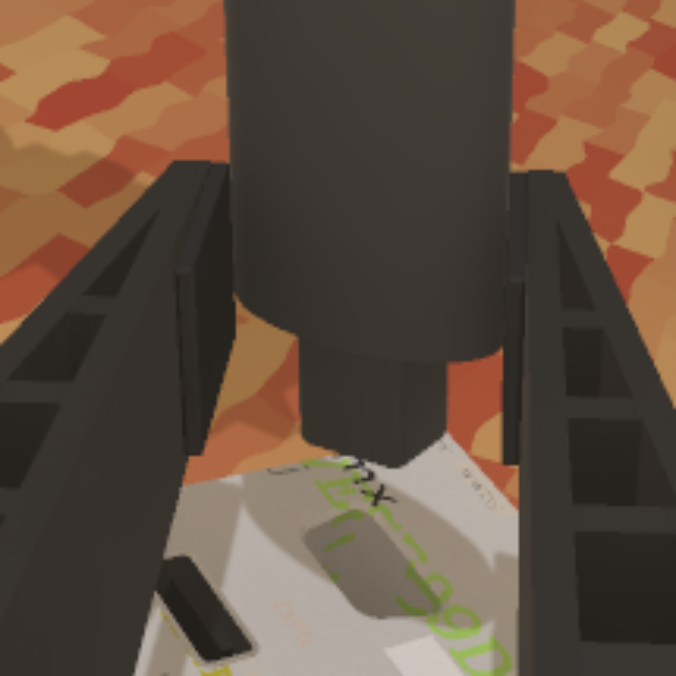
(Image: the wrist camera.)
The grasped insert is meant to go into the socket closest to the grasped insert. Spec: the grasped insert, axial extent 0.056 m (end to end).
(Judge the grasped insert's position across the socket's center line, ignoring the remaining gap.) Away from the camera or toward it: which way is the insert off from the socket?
toward
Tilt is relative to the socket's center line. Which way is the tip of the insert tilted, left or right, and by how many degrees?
Right, 16.9 degrees
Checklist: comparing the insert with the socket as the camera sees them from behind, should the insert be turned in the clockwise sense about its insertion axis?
Yes
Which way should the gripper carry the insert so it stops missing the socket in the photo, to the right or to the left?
It should carry it to the right.
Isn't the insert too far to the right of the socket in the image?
No
